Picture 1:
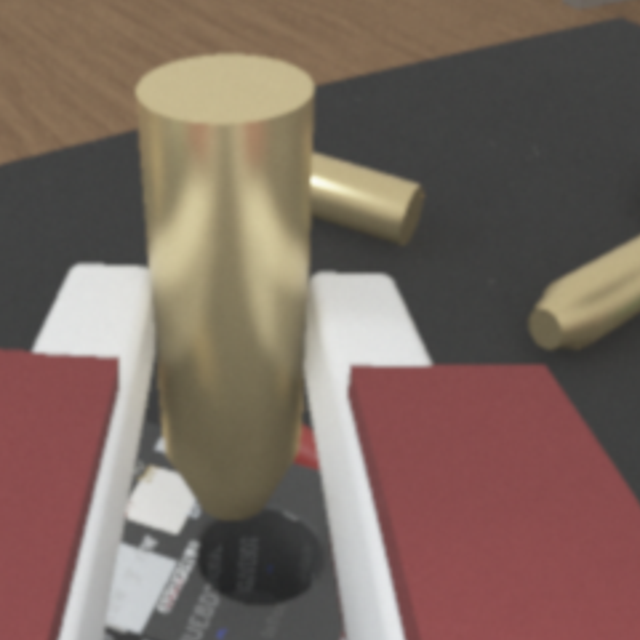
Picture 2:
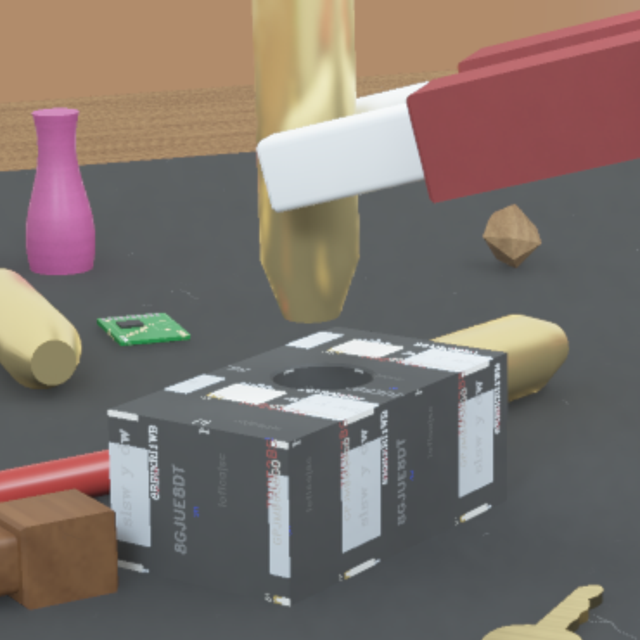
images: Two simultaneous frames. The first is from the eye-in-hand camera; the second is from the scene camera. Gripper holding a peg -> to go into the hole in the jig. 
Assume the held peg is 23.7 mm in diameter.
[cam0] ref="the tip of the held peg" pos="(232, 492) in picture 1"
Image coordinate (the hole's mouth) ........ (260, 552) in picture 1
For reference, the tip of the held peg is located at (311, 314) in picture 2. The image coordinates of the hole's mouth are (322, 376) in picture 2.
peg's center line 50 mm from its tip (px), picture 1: (229, 267)
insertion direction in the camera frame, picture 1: [0.00, 0.86, 0.51]
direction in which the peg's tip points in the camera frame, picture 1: [0.05, 0.86, 0.51]
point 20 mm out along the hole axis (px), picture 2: (322, 296)
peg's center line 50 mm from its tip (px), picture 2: (305, 110)
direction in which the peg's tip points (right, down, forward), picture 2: [0.05, 0.94, 0.34]
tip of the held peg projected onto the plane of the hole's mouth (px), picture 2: (312, 382)
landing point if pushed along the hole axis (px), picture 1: (228, 548)
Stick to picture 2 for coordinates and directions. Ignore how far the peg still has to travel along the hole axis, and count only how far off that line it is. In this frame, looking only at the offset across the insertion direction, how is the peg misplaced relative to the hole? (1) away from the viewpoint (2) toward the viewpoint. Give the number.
2
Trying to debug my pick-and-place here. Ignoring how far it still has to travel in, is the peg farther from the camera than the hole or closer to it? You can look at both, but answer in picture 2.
Closer
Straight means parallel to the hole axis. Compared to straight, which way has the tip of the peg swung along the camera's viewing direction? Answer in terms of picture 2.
Away from the camera
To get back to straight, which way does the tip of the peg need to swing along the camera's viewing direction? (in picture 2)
Toward the camera
